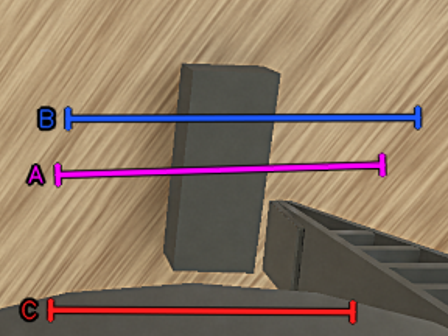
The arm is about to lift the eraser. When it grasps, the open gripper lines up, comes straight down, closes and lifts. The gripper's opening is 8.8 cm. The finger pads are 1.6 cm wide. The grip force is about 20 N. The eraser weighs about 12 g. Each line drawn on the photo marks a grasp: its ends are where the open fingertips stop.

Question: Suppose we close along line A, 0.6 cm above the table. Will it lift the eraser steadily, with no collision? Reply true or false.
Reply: true
